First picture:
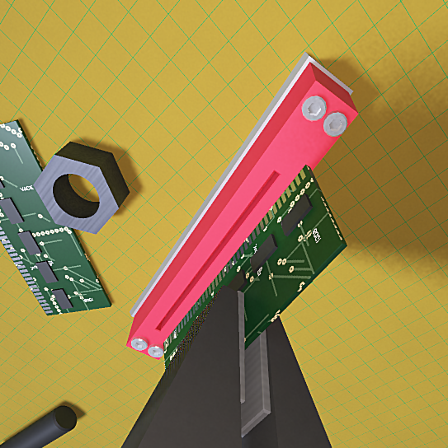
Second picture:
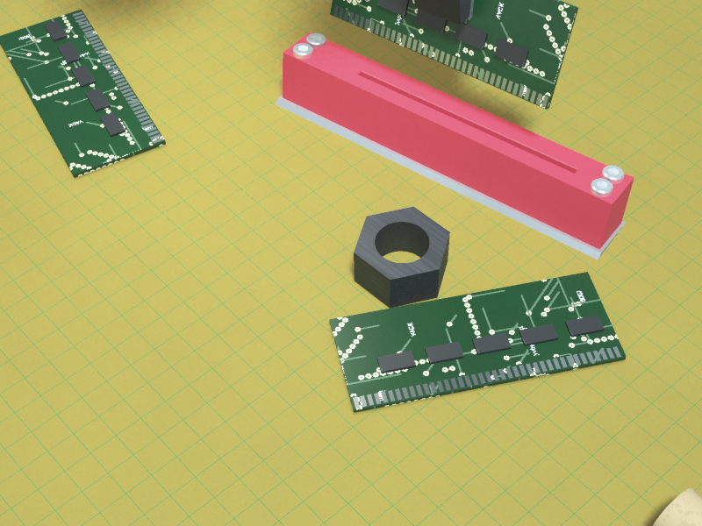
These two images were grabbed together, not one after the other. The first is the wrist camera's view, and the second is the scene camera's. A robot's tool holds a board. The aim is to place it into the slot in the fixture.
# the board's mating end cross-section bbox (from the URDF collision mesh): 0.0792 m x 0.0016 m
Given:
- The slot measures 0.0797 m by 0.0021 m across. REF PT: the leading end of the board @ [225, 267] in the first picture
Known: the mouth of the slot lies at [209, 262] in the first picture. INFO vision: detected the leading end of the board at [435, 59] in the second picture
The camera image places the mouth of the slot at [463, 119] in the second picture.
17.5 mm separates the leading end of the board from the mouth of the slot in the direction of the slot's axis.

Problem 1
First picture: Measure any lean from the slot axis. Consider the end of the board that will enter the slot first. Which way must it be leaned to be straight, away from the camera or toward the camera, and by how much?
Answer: Away from the camera, 5°
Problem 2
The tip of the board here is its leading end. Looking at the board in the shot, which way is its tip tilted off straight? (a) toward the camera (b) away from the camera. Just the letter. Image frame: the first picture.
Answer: a
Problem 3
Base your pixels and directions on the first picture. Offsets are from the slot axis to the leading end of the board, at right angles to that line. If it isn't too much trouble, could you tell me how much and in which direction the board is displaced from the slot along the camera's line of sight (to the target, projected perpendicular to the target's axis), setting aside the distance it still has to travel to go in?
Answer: 11.3 mm toward the camera
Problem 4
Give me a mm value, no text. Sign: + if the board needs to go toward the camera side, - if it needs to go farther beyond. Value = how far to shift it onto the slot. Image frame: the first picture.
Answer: -11.3
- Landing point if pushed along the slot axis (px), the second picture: [429, 104]
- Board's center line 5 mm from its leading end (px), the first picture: [227, 279]
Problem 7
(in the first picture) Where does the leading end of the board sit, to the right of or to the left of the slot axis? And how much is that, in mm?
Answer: Right, 5.4 mm
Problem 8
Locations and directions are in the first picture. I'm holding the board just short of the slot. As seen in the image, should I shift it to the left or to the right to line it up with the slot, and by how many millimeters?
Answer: To the left, 5.4 mm
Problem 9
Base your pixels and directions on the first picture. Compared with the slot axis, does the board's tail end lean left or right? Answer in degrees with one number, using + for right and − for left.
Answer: +11
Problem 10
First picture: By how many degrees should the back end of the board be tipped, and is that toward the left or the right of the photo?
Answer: 11°, toward the left.
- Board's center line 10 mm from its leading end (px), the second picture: [442, 30]
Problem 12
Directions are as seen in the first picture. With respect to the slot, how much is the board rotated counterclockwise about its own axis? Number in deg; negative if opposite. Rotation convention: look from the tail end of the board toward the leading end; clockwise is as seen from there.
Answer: 0
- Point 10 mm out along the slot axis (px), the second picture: [467, 94]
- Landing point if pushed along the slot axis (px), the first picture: [227, 237]
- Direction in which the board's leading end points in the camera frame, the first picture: [-0.16, -0.75, 0.65]
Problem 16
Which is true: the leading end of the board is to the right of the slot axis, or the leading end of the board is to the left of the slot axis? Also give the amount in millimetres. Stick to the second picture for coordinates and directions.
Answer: Left, 11.2 mm
